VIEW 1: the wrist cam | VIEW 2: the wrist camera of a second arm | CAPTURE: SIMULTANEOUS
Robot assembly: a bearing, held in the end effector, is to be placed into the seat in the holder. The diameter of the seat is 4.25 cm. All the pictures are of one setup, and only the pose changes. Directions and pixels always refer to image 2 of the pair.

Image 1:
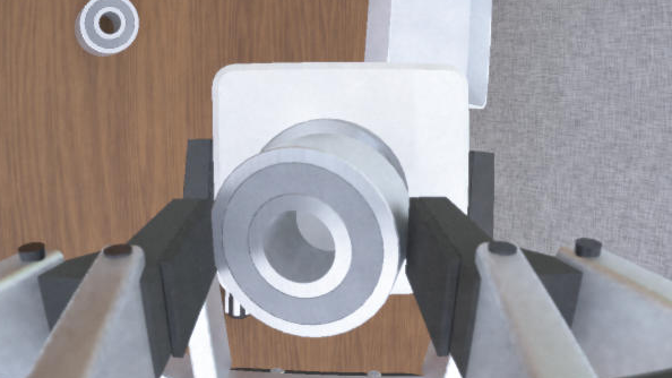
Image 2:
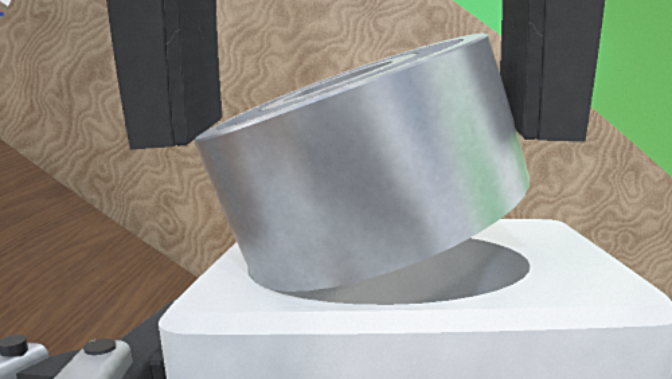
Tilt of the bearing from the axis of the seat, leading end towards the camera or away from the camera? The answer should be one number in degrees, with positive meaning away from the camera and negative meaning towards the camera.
7
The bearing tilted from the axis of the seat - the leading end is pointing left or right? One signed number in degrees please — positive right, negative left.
19
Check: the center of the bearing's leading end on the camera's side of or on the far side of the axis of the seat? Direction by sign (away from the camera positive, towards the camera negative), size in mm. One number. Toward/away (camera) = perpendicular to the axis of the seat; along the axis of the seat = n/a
-3.3
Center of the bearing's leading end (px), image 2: (387, 217)
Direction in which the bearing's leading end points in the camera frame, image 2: [0.31, 0.87, 0.38]

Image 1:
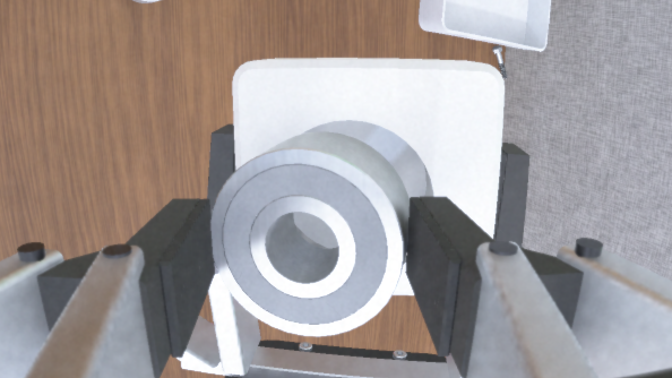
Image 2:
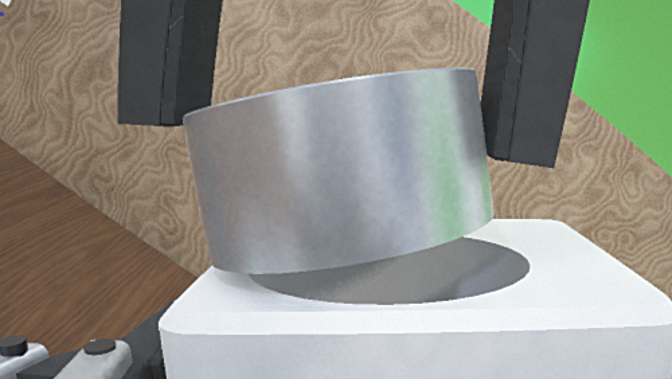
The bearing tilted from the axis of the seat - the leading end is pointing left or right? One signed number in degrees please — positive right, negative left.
8
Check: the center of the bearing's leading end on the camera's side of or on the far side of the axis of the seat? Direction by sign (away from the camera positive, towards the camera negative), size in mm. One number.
-1.6
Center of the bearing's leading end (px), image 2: (350, 230)
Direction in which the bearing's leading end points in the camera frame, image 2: [0.14, 0.95, 0.27]

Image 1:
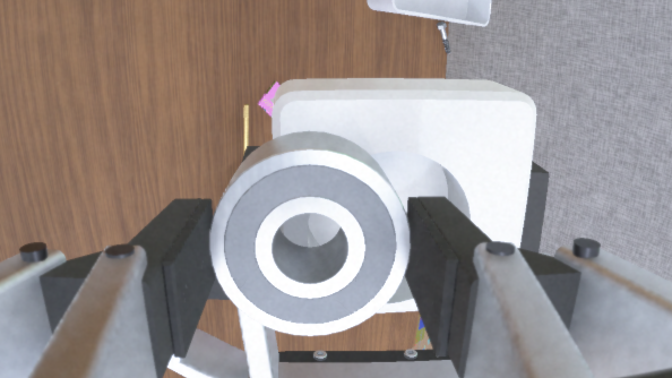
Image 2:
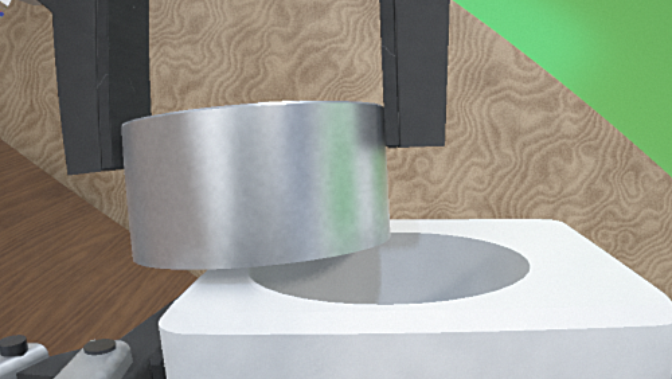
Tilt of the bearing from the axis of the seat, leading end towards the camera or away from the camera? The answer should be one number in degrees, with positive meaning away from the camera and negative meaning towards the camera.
-4
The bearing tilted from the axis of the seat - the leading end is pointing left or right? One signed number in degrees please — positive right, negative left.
2
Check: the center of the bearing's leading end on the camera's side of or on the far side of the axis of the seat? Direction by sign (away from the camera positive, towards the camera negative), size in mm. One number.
7.9
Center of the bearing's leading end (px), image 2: (261, 243)
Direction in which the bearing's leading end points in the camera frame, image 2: [0.04, 0.98, 0.21]

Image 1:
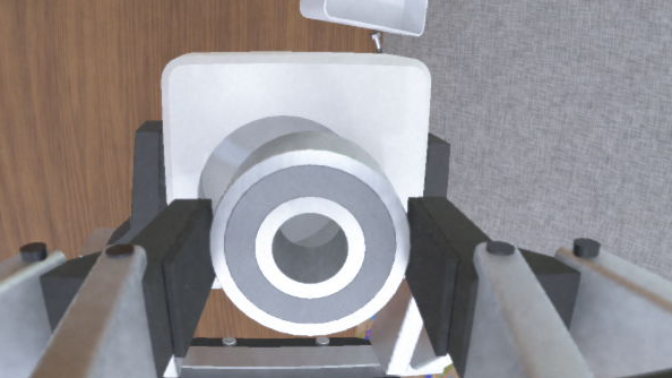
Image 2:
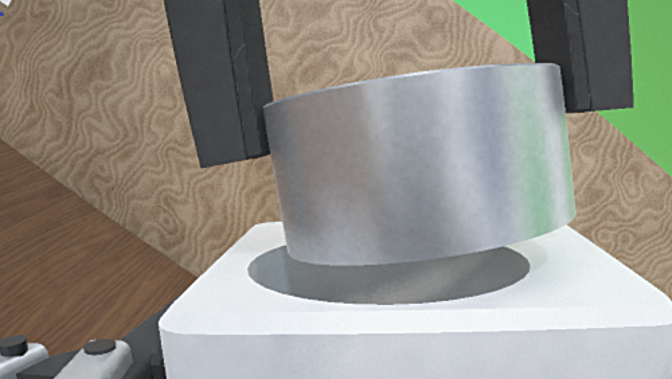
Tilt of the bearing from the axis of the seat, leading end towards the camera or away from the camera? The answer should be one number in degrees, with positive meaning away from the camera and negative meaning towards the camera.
-1
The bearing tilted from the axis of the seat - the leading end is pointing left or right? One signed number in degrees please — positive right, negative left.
8
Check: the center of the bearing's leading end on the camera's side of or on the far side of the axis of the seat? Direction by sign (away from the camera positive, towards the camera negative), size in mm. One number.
-2.3
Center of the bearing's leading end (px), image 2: (430, 226)
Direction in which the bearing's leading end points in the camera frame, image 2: [0.14, 0.96, 0.25]

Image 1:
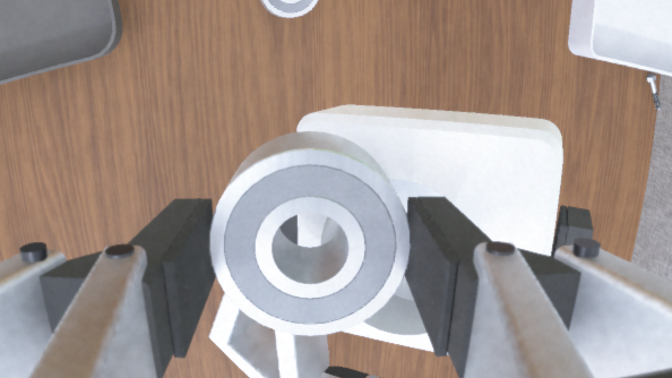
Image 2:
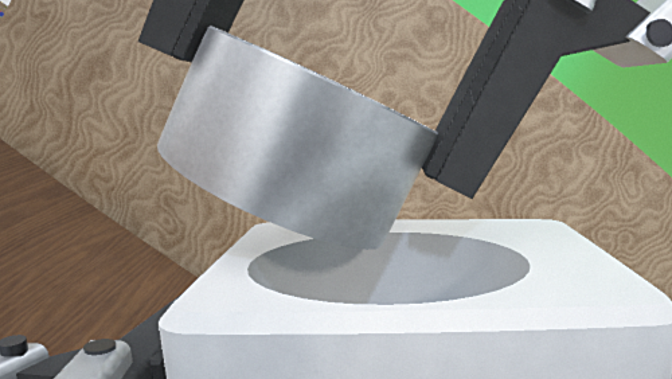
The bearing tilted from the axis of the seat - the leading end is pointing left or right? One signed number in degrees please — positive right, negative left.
-27
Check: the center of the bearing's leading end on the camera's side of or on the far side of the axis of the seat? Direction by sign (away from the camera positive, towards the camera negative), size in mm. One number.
13.9
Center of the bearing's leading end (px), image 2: (272, 189)
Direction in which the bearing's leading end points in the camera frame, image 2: [-0.45, 0.86, 0.23]

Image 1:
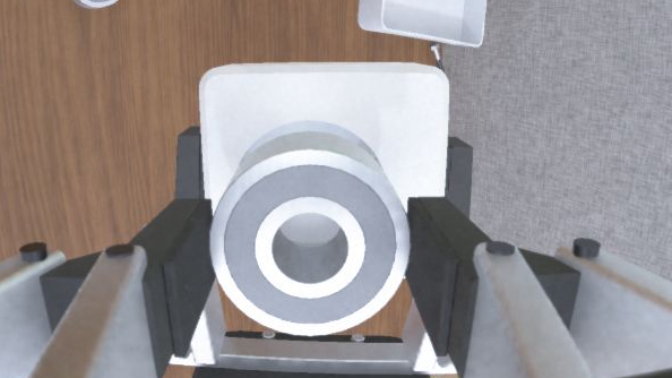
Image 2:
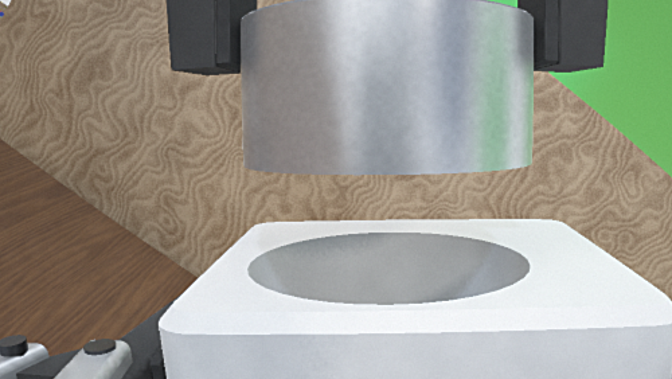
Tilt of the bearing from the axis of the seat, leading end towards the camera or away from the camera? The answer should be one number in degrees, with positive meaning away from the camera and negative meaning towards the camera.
0
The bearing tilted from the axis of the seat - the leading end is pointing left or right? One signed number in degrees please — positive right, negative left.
0
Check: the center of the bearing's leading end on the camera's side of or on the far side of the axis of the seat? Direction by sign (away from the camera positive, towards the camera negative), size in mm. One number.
0.0
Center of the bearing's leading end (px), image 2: (387, 159)
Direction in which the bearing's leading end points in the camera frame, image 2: [0.00, 0.96, 0.27]
